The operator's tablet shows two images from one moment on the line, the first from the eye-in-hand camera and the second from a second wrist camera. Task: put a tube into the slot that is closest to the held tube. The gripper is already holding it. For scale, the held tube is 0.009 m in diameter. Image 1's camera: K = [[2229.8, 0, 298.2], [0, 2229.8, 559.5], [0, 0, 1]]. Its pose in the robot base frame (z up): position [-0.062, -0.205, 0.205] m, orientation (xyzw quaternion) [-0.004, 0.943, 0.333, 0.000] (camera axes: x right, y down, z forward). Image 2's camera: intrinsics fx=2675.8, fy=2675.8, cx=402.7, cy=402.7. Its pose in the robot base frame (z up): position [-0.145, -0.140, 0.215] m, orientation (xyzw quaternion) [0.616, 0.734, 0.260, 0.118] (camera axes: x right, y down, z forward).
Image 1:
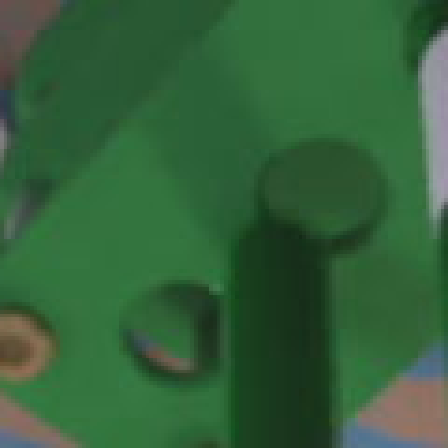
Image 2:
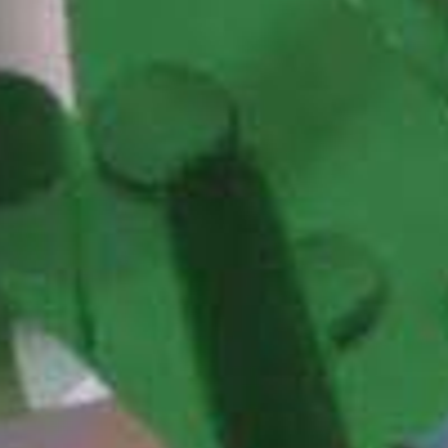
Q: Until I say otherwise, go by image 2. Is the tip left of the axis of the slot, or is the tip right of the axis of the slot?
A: Right
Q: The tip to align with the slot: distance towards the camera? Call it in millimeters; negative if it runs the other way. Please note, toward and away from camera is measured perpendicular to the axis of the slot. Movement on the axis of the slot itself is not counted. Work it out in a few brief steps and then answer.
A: Image 2: tip at x=217, y=192, slot at x=159, y=133
Image 1: tip at x=276, y=250, slot at x=323, y=198
Let g be the gap along the axis, d the offset away from image 2's camera, and s the offset to the right in image 2
s ≈ 3.3 mm
In image 2 it looks 4.7 mm out along the axis: 0.45 g + 0.89 d - 0.02 s = 4.7
In image 1 it looks -3.9 mm across the axis (right is positive): -0.95 d + 0.3 s = -3.9
Solving: g = 0.4 mm, d = 5.1 mm
Final answer: 5.1
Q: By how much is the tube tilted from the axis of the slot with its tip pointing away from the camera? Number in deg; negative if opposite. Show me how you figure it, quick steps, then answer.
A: Tip at x=217, y=192
30 mm back along its center line: x=274, y=405
If it were straight, that would be at x=260, y=415
The difference has a component of 7.4 px towards the camera
At about 13.58 px/mm, that's 7.4 / 13.58 = 0.5 mm
Its tail end leans asin(0.5 / 30) = 1° that way, so its tip points away from the camera
Final answer: 1
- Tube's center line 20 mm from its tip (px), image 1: x=281, y=393
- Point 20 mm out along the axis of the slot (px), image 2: x=181, y=271
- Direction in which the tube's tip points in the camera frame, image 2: [-0.18, -0.51, 0.84]
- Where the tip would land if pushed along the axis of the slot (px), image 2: x=217, y=190
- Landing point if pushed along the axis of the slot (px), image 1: x=276, y=249
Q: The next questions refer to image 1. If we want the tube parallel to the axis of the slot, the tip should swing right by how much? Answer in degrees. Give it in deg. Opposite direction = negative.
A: 2
